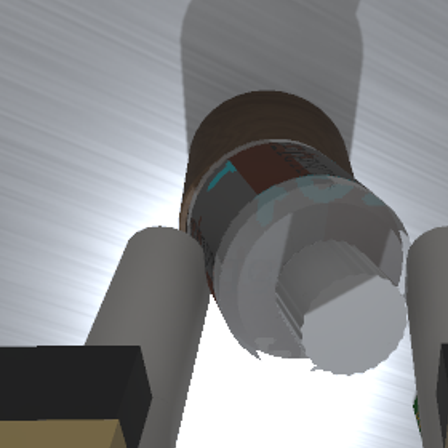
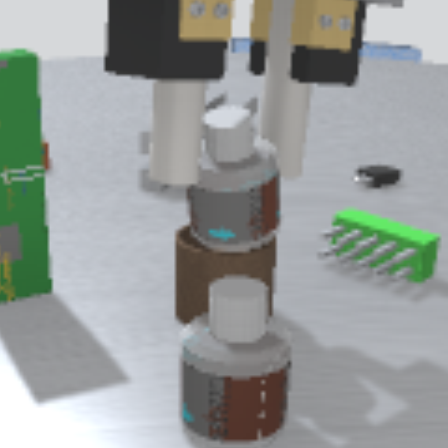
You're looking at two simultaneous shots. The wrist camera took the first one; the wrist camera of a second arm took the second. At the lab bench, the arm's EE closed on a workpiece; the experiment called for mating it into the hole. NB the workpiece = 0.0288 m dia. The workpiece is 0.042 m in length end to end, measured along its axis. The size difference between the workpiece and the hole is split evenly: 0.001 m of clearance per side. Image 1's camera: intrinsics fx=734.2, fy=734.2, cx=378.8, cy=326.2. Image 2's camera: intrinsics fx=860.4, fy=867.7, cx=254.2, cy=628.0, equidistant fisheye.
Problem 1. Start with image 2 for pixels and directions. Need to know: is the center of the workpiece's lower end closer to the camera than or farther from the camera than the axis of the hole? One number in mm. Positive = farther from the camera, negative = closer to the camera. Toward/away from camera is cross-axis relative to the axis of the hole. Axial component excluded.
-3
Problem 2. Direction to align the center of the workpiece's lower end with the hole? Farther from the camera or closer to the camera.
farther
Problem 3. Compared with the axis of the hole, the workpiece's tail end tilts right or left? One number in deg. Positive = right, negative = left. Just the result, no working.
-6
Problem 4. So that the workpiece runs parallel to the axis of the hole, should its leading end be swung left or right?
left
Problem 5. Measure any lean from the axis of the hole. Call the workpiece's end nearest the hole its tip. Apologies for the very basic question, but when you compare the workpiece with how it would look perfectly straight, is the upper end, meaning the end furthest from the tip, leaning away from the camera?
No
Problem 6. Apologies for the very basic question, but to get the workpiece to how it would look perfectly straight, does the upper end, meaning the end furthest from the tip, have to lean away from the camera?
Yes
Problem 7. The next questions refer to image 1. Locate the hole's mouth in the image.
(273, 234)
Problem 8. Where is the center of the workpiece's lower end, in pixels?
(270, 219)
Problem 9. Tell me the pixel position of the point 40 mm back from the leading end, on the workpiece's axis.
(350, 320)
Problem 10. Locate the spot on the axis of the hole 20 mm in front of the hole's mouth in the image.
(277, 294)
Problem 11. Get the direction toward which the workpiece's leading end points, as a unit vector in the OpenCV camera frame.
[-0.38, -0.44, 0.82]
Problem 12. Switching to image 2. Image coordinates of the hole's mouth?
(226, 235)
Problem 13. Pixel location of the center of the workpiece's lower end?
(236, 229)
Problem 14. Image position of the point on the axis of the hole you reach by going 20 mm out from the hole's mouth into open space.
(228, 178)
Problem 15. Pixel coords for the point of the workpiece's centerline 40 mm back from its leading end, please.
(227, 122)
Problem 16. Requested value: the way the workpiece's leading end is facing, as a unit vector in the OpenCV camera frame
[0.05, 0.48, 0.87]
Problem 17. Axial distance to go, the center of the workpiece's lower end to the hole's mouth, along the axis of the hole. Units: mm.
3 mm
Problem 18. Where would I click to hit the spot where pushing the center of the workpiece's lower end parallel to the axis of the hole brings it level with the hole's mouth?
(235, 239)
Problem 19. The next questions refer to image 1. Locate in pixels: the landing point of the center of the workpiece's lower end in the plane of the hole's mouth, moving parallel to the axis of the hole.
(270, 210)
